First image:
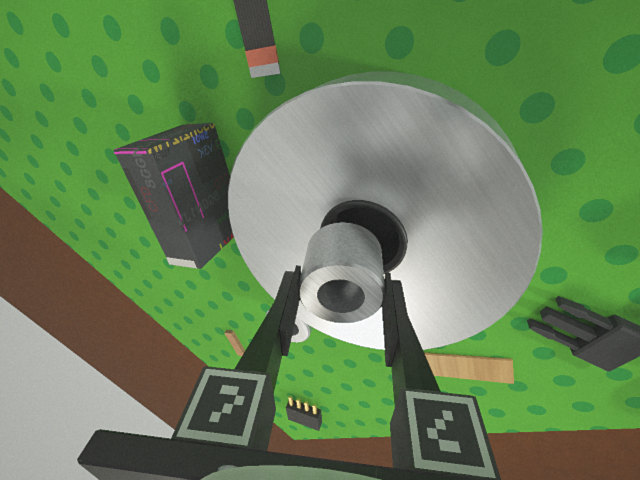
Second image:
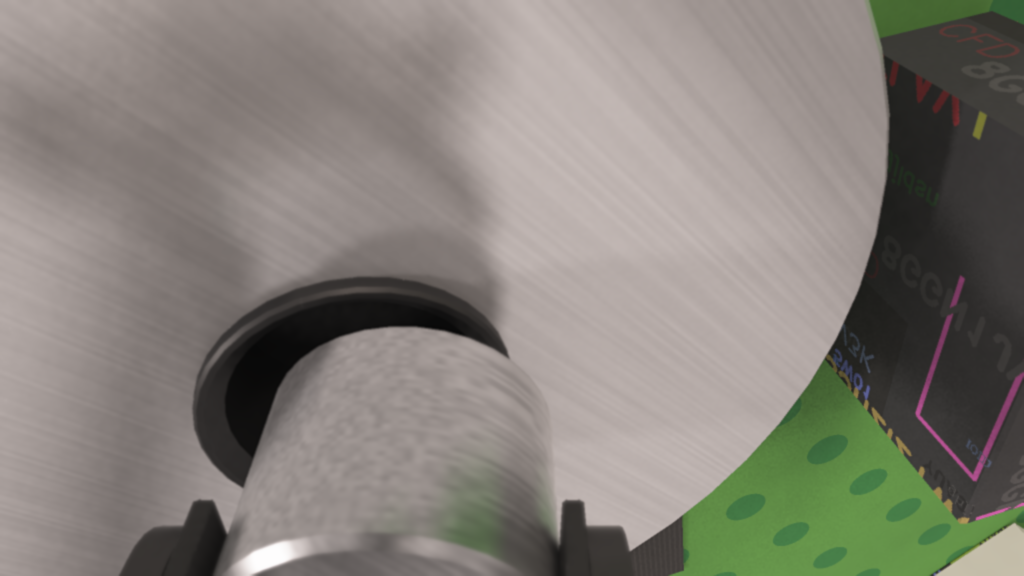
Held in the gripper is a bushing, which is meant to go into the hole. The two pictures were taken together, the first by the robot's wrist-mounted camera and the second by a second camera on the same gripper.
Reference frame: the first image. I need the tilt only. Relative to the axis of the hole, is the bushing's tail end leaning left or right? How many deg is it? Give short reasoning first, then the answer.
Leading end at (343, 253)
20 mm back along its center line: (341, 288)
If it were straight, that would be at (328, 286)
The difference has a component of 12.8 px right
At about 2.81 px/mm, that's 12.8 / 2.81 = 4.6 mm
Its tail end leans asin(4.6 / 20) = 13° that way, so its leading end points left
Answer: 13° right
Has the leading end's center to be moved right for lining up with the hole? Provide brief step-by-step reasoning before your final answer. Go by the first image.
Leading end at (343, 253), hole at (361, 242)
Gap along the axis ≈ 6.5 mm
Pushed straight in, it lands at (348, 245)
Its miss has a component of 10.9 px left
Scale that way ≈ 2.39 px/mm
Offset = 10.9 / 2.39 = 4.6 mm
Answer: Yes
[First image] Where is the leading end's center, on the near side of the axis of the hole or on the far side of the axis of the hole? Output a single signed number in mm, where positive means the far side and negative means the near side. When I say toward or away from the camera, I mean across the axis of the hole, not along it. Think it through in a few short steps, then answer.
The first image: leading end at (343, 253), hole at (361, 242)
The second image: leading end at (414, 432), hole at (362, 414)
Let g be the gap along the axis, d the offset away from the first image's camera, and s the offset to the right in the first image
s ≈ -4.6 mm
In the first image it looks 7.0 mm out along the axis: 0.6 g + 0.8 d + 0.02 s = 7.0
In the second image it looks 2.7 mm out along the axis: 0.73 g - 0.67 d - 0.14 s = 2.7
Solving: g = 6.5 mm, d = 4.0 mm
Answer: 4.0
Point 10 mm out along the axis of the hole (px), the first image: (355, 256)
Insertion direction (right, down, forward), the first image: [0.34, -0.54, 0.77]
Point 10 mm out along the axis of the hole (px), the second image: (369, 482)
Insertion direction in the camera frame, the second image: [-0.23, -0.60, 0.76]
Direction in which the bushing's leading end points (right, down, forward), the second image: [0.00, -0.61, 0.79]
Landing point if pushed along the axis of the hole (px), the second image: (406, 390)
